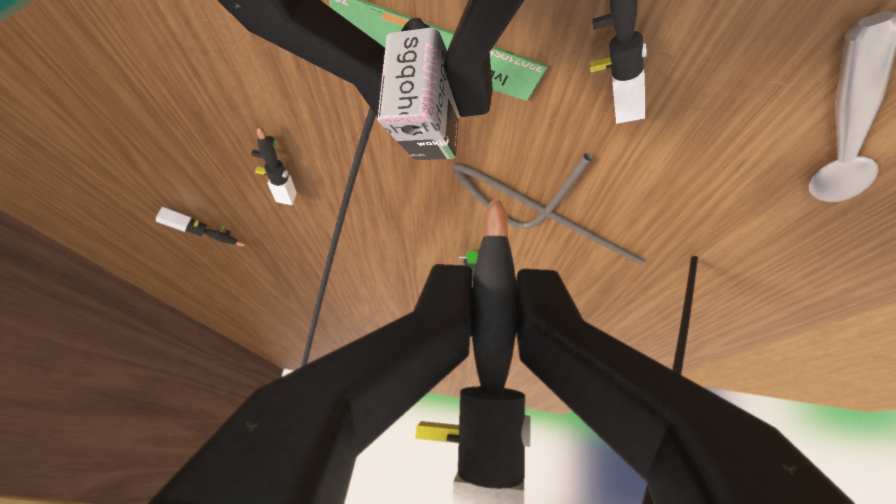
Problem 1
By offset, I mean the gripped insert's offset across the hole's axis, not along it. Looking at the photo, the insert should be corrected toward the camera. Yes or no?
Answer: No
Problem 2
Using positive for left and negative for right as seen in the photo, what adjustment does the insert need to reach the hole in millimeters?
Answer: +20.5 mm
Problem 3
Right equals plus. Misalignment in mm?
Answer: 20.5 mm
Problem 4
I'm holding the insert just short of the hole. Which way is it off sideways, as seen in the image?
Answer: Right.
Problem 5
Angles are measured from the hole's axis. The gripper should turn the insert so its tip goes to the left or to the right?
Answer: So the tip goes to the right.
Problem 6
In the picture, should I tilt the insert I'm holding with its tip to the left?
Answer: No
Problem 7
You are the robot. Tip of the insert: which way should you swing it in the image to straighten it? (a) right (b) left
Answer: a
